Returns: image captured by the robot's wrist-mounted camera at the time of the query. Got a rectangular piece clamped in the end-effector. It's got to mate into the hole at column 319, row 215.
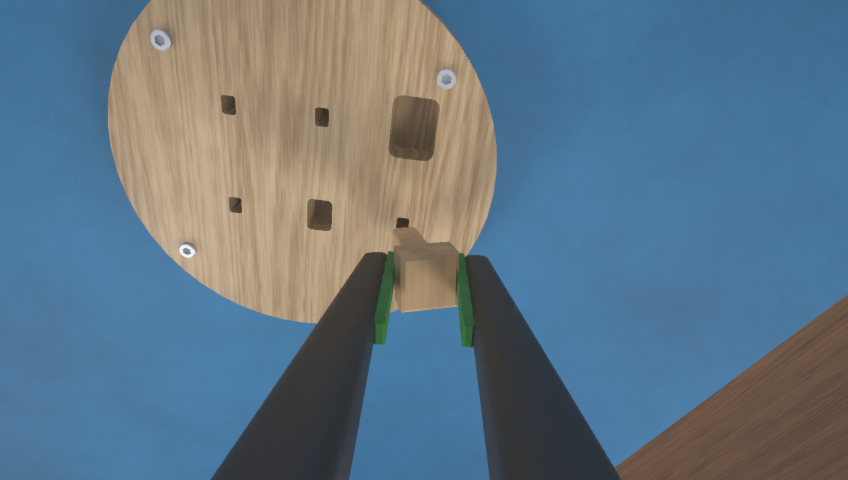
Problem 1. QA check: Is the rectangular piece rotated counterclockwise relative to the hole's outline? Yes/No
Yes
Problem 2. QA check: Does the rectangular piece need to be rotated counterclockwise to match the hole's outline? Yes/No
No
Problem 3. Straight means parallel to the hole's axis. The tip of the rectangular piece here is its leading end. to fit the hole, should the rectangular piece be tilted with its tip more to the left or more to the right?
right
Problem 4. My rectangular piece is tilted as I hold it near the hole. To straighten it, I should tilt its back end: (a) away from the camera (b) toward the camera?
a
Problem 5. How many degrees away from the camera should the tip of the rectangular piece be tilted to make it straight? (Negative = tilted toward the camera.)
-14°
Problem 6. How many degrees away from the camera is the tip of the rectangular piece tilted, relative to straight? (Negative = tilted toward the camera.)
14°
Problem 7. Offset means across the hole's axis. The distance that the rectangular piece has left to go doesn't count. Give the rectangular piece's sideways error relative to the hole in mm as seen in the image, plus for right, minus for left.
+28.0 mm
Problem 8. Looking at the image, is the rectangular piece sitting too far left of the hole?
No
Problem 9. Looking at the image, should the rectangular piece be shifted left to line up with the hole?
Yes
